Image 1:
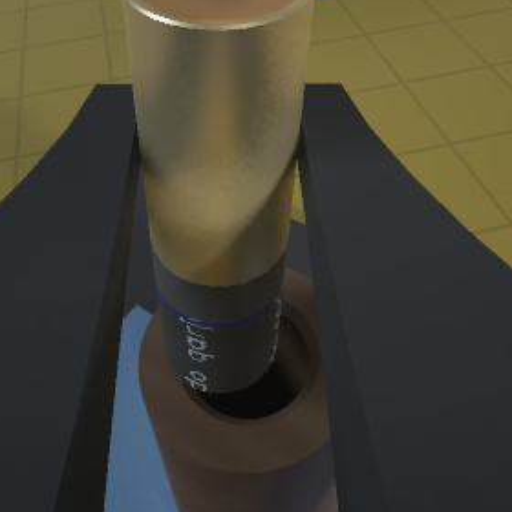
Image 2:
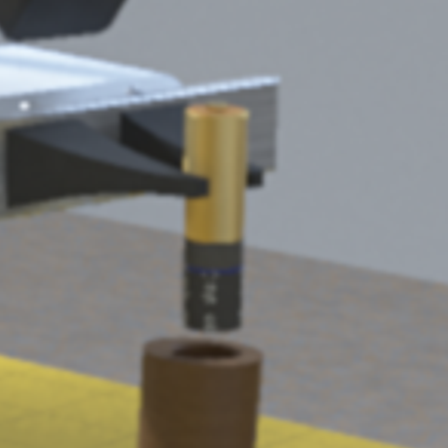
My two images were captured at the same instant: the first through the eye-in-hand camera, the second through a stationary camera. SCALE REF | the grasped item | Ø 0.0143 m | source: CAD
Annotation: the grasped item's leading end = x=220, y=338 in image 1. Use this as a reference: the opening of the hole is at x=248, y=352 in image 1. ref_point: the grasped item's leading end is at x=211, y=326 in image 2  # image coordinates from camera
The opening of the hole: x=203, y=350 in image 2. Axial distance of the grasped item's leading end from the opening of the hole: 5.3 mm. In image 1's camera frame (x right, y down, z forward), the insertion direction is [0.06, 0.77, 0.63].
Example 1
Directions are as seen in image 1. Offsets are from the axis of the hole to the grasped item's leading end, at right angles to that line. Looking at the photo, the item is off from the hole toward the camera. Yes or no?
Yes

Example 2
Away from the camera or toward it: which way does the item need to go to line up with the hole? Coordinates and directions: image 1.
away

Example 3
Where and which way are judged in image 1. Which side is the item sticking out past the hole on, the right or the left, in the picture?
left
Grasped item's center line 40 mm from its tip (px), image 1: x=218, y=82
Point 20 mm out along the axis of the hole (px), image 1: x=240, y=258
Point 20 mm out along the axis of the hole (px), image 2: x=209, y=265
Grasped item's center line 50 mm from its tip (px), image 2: x=216, y=109
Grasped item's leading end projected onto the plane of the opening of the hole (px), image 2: x=210, y=348
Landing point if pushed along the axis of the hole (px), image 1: x=223, y=359

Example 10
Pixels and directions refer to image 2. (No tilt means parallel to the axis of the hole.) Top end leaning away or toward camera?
toward

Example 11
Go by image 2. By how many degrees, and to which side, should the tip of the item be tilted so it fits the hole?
3° to the left

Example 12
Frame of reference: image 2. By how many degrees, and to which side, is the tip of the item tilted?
3° to the right
